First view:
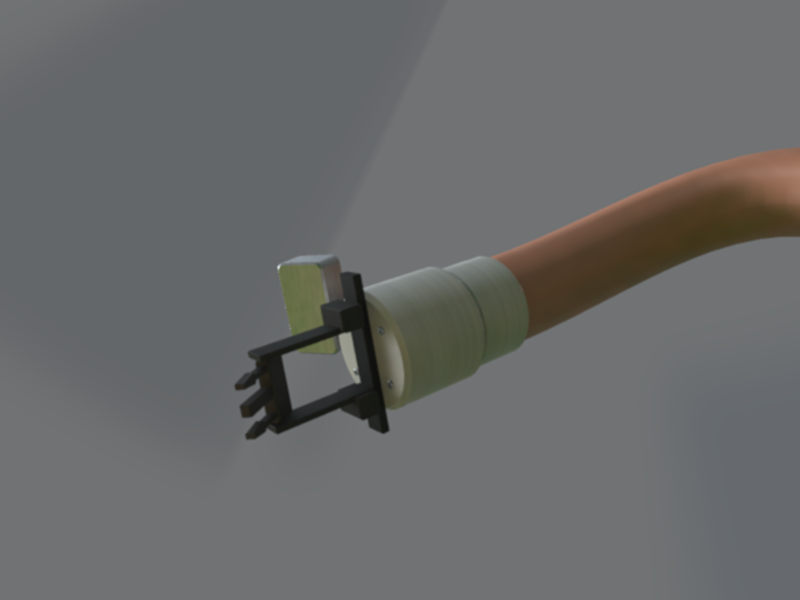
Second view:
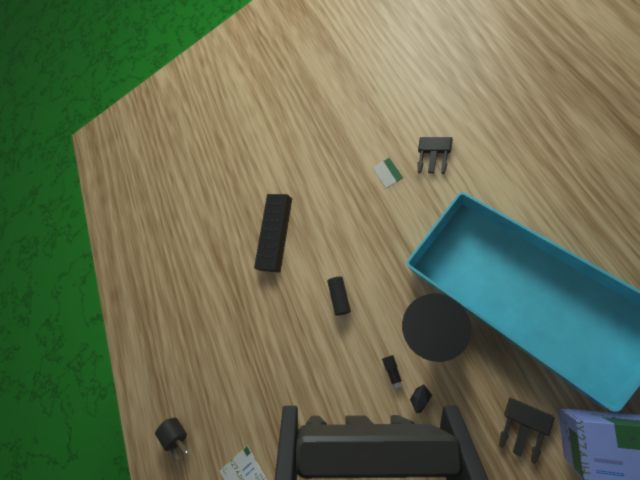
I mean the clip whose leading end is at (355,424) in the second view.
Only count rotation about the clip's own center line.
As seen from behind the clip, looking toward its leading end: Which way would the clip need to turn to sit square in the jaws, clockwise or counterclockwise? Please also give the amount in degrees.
0 degrees
